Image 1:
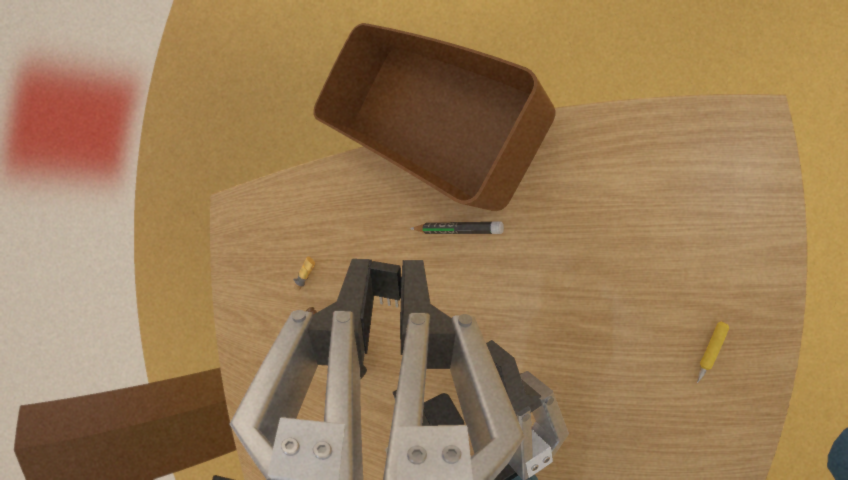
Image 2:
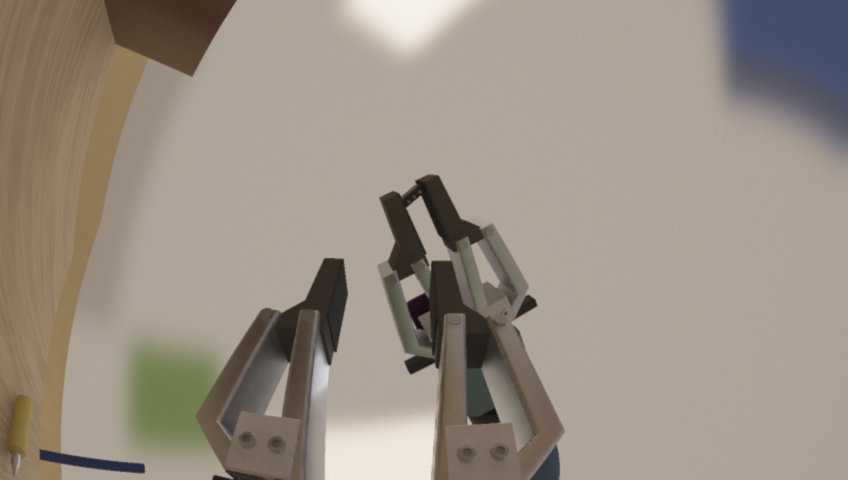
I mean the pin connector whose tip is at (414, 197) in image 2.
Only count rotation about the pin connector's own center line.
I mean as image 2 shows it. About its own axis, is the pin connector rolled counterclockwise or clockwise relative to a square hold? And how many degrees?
counterclockwise, 16°
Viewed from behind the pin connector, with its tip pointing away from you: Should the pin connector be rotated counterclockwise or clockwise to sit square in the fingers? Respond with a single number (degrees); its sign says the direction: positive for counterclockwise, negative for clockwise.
16
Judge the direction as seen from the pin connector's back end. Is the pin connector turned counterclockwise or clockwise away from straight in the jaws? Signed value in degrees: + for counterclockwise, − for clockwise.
-16
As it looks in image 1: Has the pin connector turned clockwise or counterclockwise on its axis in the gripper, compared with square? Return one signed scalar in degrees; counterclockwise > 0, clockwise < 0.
-16
